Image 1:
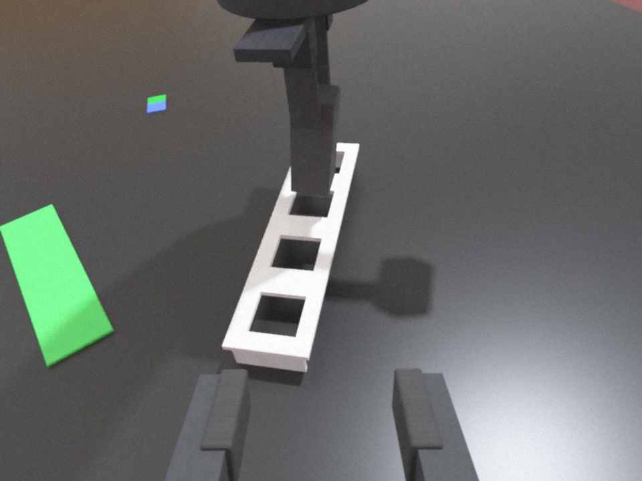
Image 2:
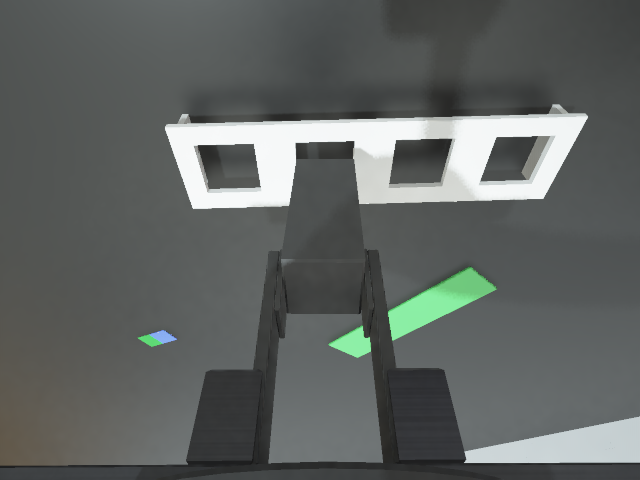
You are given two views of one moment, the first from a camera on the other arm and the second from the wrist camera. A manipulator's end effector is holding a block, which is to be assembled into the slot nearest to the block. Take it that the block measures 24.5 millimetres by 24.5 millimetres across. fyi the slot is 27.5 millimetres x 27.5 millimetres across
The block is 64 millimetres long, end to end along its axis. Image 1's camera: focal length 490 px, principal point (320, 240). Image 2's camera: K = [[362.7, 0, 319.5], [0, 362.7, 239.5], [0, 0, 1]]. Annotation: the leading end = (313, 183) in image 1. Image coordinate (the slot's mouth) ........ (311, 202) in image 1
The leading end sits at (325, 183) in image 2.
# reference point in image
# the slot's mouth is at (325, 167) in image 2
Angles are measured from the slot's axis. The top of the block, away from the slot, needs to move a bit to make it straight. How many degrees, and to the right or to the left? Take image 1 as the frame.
7.0° to the left

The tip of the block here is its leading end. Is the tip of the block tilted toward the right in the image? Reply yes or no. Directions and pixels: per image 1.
no

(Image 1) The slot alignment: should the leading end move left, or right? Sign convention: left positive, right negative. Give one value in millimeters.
2.7

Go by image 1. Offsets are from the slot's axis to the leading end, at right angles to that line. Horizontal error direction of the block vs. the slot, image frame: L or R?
R

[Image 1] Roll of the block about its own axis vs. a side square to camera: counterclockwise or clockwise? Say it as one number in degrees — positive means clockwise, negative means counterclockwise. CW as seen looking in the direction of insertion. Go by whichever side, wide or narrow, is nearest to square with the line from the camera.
10.5
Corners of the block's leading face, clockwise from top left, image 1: (300, 170), (333, 175), (327, 197), (292, 191)
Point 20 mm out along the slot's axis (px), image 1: (308, 179)
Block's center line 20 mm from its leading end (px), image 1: (314, 158)
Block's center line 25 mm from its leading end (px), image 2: (324, 215)
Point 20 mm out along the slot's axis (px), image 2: (326, 193)
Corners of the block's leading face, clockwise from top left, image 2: (298, 159), (352, 159), (350, 204), (300, 204)
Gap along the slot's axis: 16.4 mm
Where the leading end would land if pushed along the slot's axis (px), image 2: (324, 162)
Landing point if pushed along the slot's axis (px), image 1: (315, 202)
